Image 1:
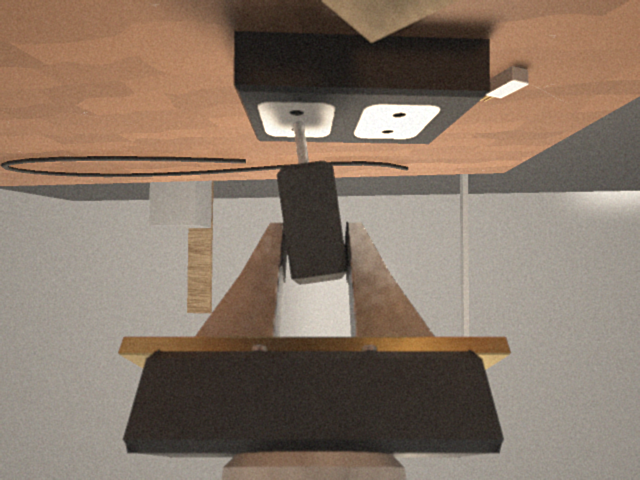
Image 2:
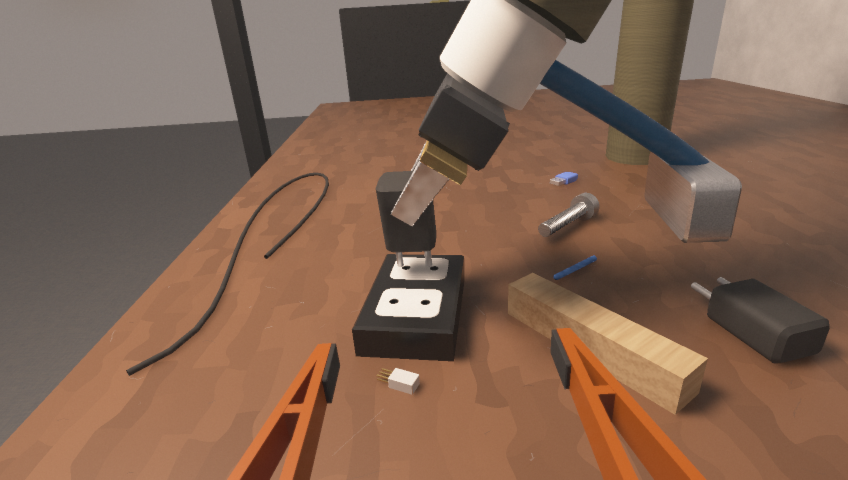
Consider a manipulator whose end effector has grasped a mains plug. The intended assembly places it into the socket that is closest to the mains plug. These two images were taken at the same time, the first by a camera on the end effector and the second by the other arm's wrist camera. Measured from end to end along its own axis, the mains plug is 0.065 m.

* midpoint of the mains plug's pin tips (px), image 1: (299, 130)
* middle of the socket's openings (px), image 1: (297, 122)
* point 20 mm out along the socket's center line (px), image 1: (296, 169)
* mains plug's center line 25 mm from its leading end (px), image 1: (307, 187)
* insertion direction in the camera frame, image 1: [0.00, -1.00, 0.03]
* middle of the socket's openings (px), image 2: (420, 267)
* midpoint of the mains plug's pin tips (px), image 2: (414, 265)
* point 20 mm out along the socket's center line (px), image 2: (418, 241)
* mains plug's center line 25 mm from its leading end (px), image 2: (410, 233)
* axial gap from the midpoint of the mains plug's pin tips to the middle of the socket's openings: 3 mm
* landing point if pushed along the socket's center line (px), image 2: (415, 268)
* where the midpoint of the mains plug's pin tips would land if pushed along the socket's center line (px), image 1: (299, 124)
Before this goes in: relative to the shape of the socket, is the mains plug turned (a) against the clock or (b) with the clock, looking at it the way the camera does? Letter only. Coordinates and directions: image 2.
a
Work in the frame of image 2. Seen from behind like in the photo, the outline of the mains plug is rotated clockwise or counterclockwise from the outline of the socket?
counterclockwise
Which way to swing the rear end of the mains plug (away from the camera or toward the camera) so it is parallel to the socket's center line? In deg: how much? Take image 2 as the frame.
away, 8 deg
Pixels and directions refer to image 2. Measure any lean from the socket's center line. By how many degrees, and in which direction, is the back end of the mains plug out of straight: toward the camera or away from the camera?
8°, toward the camera
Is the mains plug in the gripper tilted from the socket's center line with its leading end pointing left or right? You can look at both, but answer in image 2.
right
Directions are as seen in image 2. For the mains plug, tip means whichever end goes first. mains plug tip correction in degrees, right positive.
-3
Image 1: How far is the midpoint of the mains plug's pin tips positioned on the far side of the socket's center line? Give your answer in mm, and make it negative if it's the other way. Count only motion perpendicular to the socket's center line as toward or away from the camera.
3
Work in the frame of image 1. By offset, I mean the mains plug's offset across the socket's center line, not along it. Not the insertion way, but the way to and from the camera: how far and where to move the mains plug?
3 mm closer to the camera
